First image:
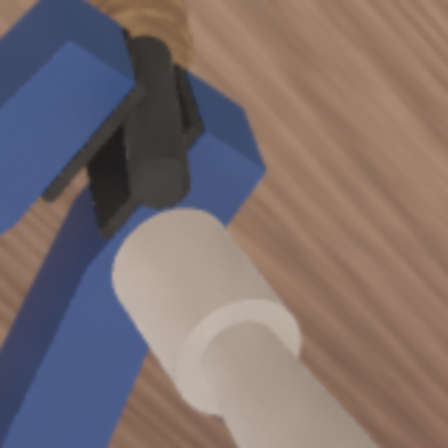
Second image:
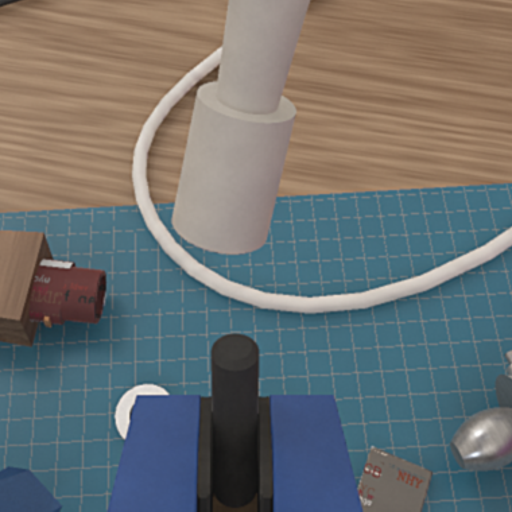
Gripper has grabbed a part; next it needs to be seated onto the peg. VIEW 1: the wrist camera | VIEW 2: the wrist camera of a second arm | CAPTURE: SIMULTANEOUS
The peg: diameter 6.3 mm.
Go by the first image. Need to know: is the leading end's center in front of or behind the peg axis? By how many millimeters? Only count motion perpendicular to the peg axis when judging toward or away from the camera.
2.8 mm in front
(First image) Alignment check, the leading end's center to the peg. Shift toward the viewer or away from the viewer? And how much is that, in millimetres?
2.8 mm away
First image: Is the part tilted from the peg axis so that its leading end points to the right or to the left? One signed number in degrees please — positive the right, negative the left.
-16
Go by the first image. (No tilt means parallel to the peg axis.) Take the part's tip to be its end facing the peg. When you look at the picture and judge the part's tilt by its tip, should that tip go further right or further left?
The tip should go further right.
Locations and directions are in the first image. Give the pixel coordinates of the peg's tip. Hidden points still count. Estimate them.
(161, 188)
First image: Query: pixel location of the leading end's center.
(171, 262)
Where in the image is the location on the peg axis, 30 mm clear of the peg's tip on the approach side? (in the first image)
(183, 361)
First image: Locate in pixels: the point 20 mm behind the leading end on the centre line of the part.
(250, 374)
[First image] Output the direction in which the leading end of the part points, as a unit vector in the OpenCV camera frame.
[-0.49, -0.37, 0.79]
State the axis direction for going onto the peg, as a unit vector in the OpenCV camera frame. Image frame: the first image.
[-0.23, -0.42, 0.88]
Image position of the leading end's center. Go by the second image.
(219, 229)
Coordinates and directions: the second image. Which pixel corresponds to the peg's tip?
(235, 346)
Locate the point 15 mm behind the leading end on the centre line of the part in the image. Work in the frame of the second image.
(243, 118)
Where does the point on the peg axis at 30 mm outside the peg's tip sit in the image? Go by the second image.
(235, 159)
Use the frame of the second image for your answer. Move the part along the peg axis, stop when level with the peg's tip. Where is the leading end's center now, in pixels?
(220, 334)
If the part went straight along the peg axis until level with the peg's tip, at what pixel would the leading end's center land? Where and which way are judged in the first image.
(158, 165)
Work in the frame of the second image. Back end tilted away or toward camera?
away
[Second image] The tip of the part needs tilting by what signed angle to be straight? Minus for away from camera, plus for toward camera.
-12°
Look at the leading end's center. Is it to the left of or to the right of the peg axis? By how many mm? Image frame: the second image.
2.0 mm left
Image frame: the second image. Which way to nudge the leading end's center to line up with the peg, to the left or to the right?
Right
